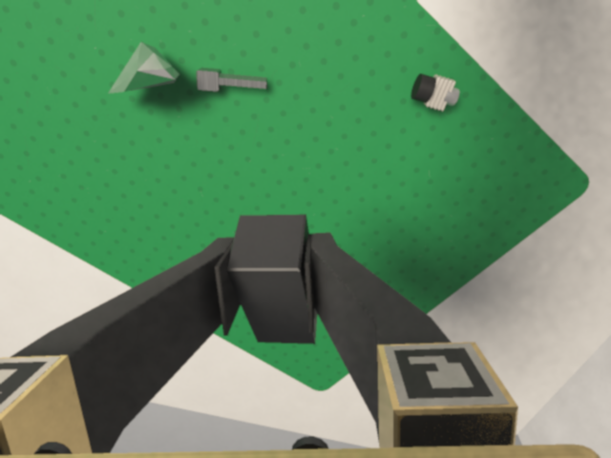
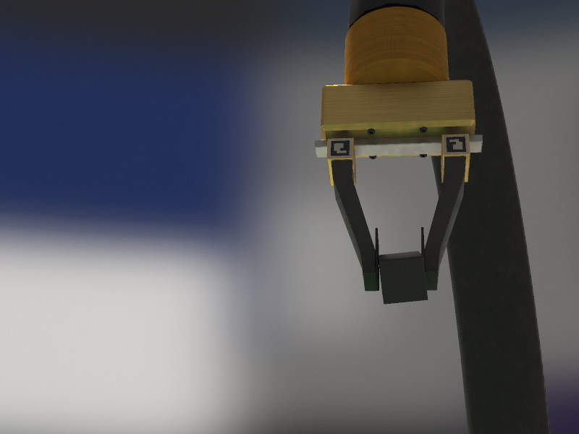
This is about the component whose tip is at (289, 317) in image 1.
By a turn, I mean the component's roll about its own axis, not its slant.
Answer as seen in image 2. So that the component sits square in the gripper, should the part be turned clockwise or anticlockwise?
Clockwise
